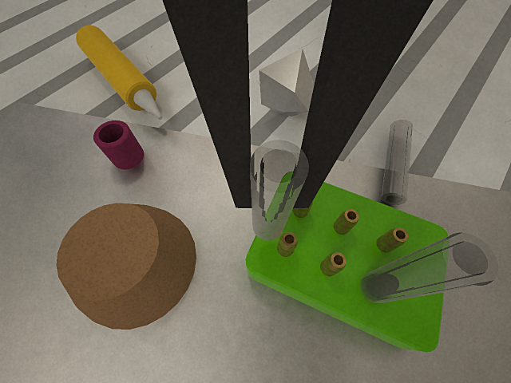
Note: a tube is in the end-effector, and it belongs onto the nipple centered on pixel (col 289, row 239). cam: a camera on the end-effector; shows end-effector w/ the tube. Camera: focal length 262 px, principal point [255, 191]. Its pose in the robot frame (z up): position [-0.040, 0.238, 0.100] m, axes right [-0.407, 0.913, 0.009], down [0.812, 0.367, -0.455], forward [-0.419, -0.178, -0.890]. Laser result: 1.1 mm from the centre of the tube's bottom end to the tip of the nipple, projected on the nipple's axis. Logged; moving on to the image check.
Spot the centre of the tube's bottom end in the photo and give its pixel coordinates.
[267, 225]

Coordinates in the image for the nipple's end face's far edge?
[291, 232]

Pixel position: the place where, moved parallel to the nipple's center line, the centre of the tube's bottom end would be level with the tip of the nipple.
[267, 226]

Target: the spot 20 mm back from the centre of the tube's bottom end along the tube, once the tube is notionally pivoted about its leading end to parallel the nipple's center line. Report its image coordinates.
[271, 202]

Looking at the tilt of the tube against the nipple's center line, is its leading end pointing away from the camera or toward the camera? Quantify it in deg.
6° away

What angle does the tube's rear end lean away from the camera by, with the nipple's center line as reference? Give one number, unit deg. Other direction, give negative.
-6

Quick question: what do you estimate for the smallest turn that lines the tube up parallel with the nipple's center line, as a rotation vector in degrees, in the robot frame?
[2, -6, 0]

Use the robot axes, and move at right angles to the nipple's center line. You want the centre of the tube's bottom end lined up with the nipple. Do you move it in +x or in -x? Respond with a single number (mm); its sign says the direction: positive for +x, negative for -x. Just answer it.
1

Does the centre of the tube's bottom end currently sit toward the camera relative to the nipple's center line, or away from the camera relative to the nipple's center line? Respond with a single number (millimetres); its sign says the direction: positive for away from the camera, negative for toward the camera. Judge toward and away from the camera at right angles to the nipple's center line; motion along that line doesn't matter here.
2

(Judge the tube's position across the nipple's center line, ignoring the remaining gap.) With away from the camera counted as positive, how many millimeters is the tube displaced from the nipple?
2 mm

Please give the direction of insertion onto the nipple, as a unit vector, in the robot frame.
[0.00, 0.00, -1.00]

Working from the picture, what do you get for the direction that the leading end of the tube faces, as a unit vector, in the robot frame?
[-0.10, -0.04, -0.99]

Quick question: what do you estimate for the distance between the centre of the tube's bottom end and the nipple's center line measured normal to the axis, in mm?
9
